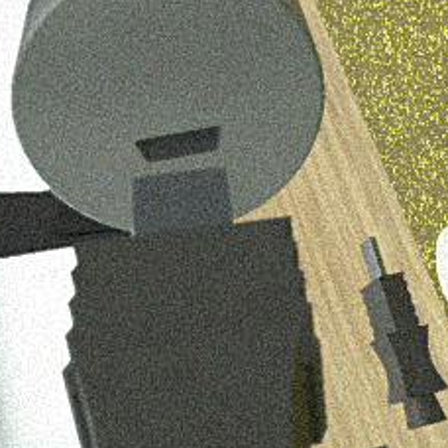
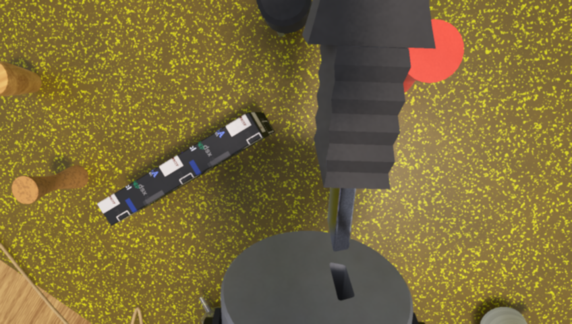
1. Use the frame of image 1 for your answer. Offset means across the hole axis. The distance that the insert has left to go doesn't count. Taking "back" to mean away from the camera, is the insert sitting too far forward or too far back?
too far forward

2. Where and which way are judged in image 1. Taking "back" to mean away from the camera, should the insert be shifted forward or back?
back

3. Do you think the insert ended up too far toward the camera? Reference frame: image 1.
Yes

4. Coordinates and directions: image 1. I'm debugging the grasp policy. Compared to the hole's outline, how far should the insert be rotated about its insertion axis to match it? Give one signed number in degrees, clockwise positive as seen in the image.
-3°

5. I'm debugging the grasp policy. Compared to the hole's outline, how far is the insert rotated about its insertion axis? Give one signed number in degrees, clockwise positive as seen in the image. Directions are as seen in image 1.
3°

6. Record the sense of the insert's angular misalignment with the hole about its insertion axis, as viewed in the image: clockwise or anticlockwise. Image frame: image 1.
clockwise

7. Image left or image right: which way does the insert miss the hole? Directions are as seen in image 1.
Image left
